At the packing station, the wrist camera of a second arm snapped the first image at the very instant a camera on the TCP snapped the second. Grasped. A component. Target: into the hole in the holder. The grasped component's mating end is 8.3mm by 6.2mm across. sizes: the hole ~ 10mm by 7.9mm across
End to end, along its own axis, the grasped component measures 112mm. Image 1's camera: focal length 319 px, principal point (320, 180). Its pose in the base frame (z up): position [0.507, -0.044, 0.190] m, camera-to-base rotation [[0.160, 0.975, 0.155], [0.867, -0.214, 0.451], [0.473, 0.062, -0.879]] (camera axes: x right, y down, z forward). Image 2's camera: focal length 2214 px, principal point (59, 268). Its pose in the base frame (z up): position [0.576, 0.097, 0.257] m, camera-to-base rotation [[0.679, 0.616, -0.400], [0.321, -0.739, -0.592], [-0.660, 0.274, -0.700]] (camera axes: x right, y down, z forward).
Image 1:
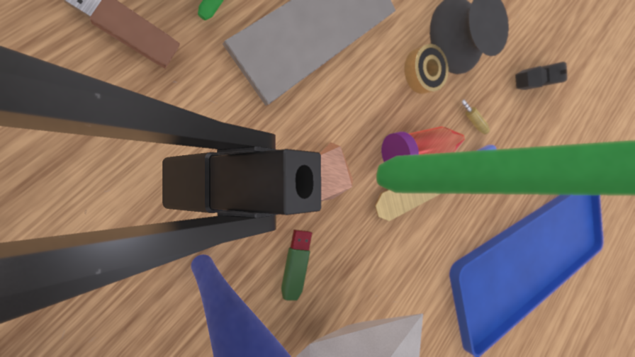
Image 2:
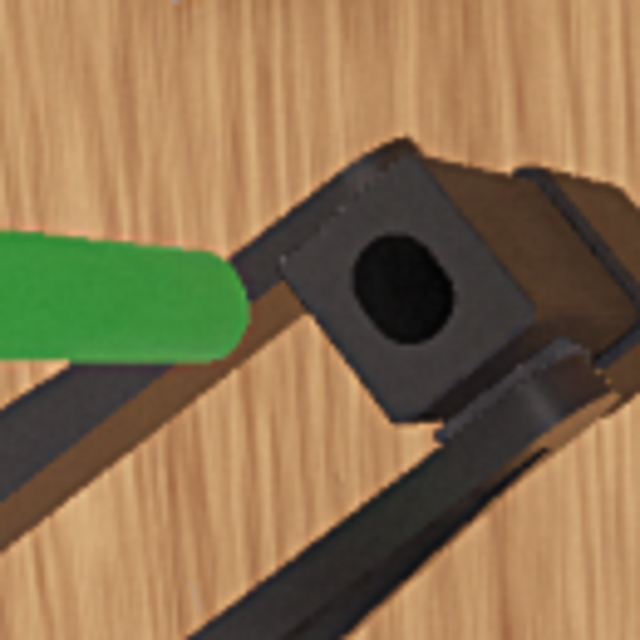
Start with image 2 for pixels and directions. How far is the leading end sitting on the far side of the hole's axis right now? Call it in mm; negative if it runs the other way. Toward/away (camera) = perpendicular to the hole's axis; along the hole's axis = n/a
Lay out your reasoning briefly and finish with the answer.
Image 2: leading end at (225, 306), hole at (402, 289)
Image 1: leading end at (380, 174), hole at (304, 181)
Let g be the gap along the axis, d the offset away from image 2's camera, and s the offset downward in image 2
s ≈ 2.0 mm
In image 2 it looks 13.1 mm out along the axis: 0.33 g + 0.94 d - 0.02 s = 13.1
In image 1 it looks 17.2 mm out along the axis: 0.75 g - 0.5 d - 0.44 s = 17.2
Solving: g = 27.1 mm, d = 4.5 mm
Final answer: 4.5
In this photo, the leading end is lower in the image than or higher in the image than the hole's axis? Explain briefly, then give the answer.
Leading end at (225, 306), hole at (402, 289)
Gap along the axis ≈ 27.2 mm
Pushed straight in, it lands at (352, 310)
Its miss has a component of 23.6 px toward the bottom of the picture
Scale that way ≈ 11.66 px/mm
Offset = 23.6 / 11.66 = 2.0 mm
Final answer: Lower
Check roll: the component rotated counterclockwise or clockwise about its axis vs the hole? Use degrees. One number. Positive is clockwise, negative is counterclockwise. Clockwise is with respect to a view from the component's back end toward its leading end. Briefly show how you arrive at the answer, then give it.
Across its leading end, its midline runs from (218, 275) to (232, 338)
Matched to the hole, that would run from (206, 281) to (243, 332)
So it's rolled about 25° clockwise
Final answer: 25
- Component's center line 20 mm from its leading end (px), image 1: (476, 172)
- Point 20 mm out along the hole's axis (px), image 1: (363, 181)
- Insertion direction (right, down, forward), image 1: [-0.78, 0.01, 0.63]
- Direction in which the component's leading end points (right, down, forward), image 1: [-0.78, 0.02, 0.62]
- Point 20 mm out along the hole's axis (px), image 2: (316, 284)
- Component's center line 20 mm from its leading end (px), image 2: (106, 300)
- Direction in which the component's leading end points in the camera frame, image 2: [0.47, 0.04, 0.88]
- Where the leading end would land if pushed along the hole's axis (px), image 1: (293, 176)
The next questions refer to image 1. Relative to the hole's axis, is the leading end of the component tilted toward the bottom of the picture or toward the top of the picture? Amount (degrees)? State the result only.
0 degrees
